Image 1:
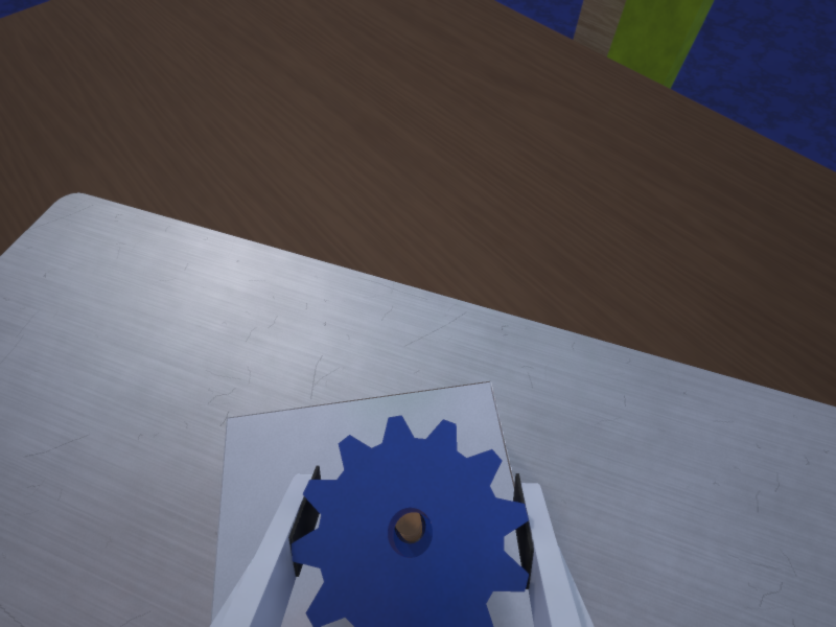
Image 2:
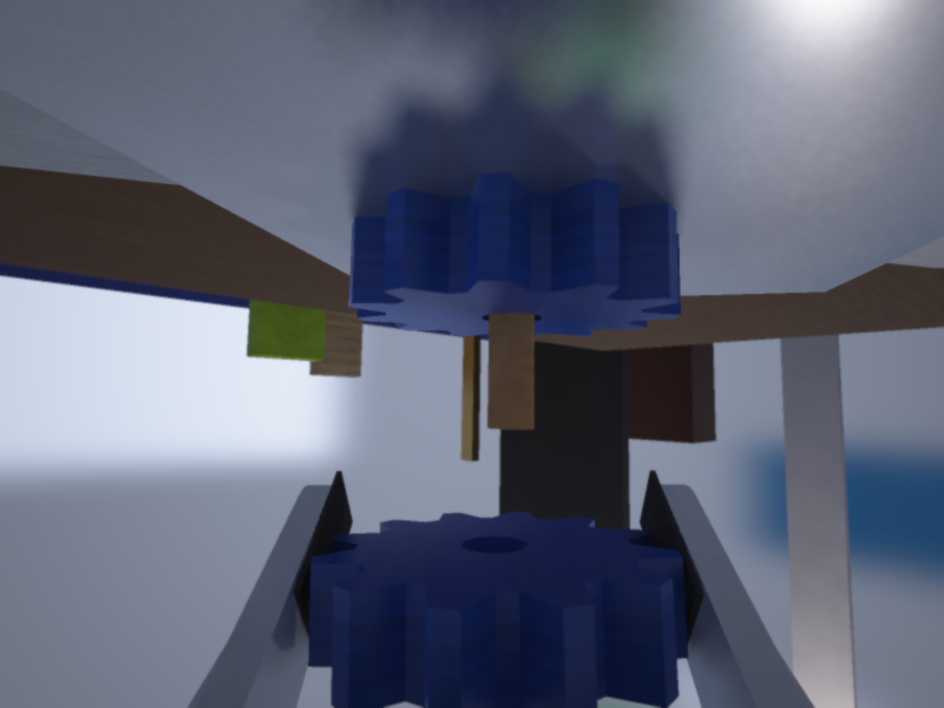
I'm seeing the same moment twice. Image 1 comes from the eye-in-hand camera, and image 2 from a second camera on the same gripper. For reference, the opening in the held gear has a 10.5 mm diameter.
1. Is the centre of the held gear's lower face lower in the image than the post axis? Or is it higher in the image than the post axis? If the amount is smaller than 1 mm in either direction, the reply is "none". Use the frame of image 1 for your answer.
Lower
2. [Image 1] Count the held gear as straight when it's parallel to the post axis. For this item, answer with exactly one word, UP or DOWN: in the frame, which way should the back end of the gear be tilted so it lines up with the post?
UP
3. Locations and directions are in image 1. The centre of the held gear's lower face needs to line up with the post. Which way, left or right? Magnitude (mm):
2.3 mm left
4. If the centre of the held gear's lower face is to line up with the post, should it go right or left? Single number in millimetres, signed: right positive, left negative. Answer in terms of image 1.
-2.3
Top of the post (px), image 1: (407, 520)
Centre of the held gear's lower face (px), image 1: (413, 534)
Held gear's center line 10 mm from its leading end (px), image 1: (411, 532)
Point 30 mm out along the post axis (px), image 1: (402, 507)
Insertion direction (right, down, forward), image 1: [0.02, 0.50, 0.86]
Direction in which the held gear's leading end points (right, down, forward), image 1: [0.05, 0.48, 0.88]
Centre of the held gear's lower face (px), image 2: (494, 544)
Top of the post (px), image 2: (510, 428)
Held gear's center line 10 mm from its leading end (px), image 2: (495, 611)
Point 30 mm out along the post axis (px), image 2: (508, 612)
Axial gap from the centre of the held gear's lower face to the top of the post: 17.8 mm
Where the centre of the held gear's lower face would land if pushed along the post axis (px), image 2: (495, 429)
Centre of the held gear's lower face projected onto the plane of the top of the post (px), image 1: (415, 539)
